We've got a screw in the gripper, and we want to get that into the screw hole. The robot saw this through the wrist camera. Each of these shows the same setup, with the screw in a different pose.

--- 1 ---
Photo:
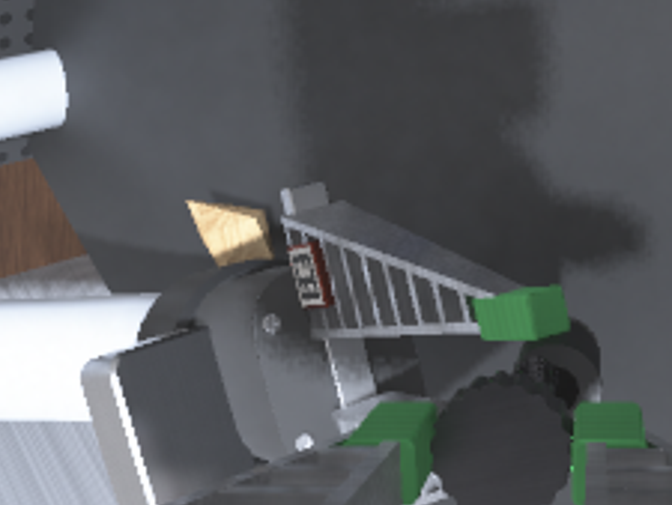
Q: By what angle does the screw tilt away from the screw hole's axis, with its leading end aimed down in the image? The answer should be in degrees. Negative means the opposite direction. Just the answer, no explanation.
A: 0
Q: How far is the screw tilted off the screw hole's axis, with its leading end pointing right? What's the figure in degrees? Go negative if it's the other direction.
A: 2
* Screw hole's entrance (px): (554, 390)
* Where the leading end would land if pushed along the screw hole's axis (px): (537, 371)

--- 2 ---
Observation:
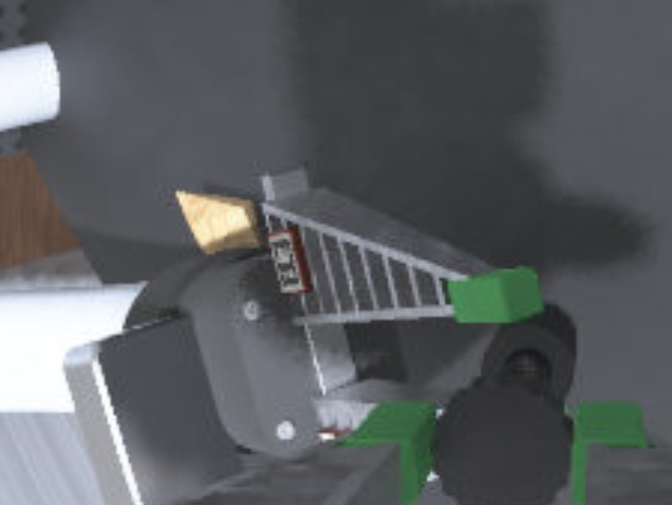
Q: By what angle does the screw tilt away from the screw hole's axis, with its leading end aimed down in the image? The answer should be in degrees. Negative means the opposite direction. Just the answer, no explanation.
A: 0
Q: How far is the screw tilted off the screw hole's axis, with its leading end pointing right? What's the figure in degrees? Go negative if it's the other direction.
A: 0
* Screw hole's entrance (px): (527, 371)
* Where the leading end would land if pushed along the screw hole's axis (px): (527, 371)

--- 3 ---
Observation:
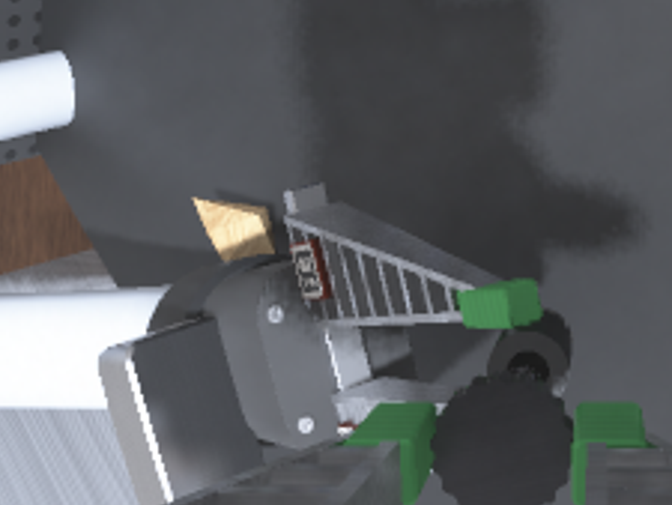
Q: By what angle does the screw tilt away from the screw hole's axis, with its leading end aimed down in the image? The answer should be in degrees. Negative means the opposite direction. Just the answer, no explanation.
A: 3
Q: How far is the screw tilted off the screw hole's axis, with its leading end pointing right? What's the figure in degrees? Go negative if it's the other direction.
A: -1
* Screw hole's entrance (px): (527, 371)
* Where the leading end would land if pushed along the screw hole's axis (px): (533, 355)

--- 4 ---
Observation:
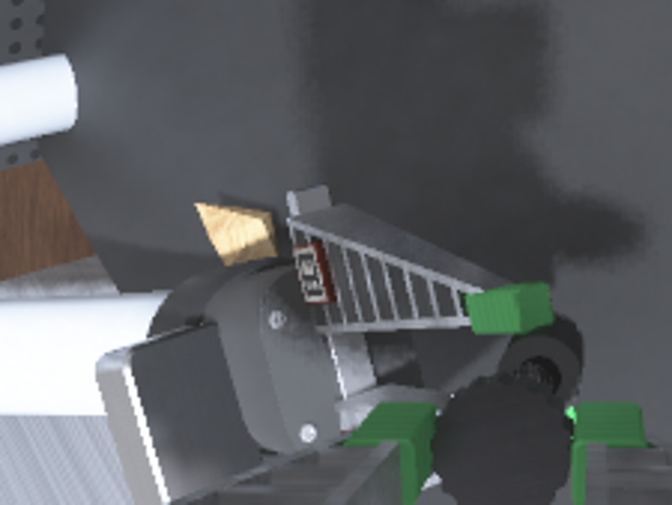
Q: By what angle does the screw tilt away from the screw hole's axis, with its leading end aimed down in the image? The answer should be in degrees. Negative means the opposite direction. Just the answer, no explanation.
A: 1
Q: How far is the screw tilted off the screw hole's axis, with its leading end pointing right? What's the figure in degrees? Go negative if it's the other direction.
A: 1
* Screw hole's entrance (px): (539, 378)
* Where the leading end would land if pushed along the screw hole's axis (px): (538, 361)

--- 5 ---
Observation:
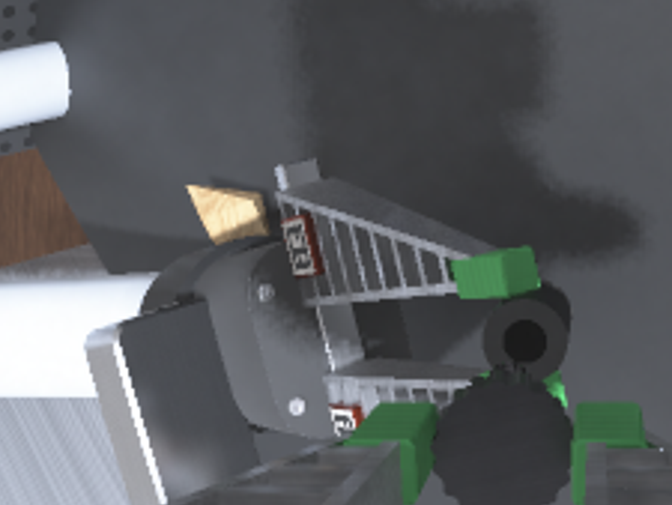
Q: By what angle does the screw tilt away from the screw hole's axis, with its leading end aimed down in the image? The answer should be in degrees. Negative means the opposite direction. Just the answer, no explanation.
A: 1
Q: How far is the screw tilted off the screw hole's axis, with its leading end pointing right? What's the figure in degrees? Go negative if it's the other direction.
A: -4
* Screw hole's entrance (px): (524, 341)
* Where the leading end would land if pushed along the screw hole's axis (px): (518, 357)

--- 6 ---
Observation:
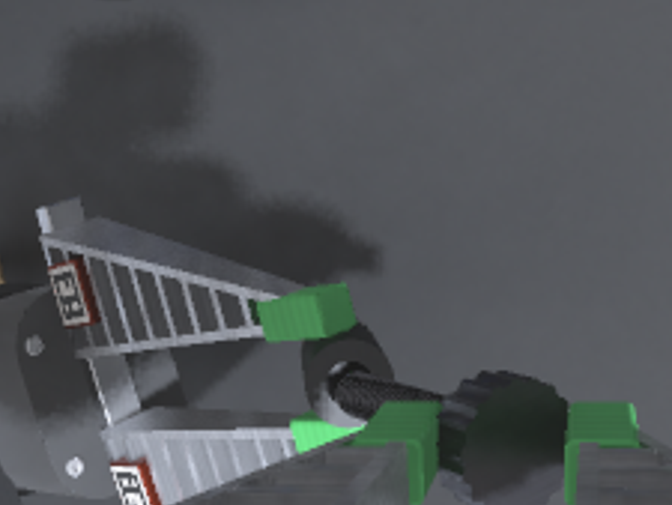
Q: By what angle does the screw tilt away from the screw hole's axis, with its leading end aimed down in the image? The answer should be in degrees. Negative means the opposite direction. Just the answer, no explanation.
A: 1
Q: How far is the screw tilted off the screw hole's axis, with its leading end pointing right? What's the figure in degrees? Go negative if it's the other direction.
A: -23
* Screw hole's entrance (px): (350, 384)
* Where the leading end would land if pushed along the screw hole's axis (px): (348, 374)

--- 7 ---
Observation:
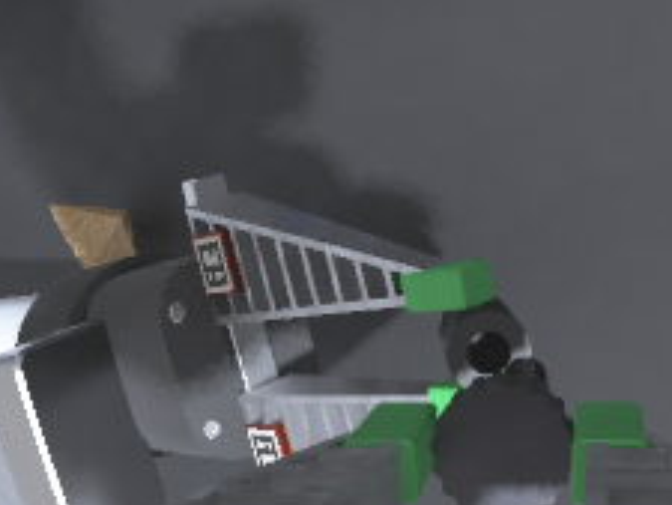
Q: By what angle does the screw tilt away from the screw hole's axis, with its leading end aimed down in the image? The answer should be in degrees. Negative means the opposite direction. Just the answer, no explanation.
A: 0
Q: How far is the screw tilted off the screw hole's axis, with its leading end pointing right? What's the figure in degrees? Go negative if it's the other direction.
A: 11
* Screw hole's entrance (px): (488, 353)
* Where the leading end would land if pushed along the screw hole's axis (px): (510, 352)

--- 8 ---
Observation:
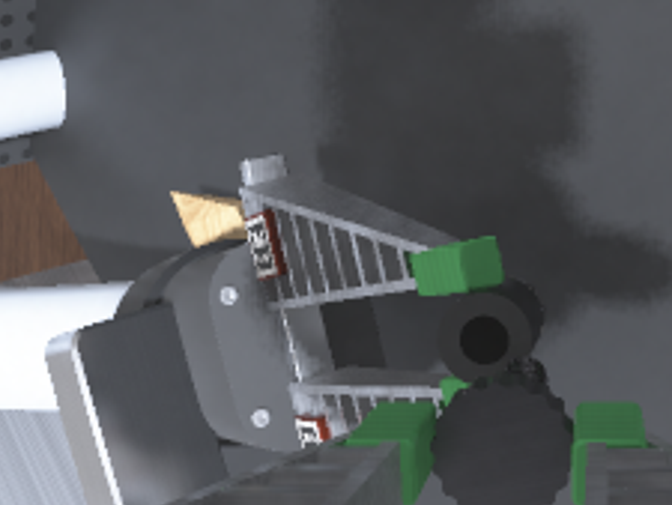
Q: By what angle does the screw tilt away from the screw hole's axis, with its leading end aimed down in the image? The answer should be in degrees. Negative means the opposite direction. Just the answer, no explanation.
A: -1
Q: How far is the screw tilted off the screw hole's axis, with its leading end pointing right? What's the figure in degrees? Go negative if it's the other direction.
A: -1
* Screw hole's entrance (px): (484, 340)
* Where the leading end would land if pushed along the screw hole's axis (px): (526, 376)
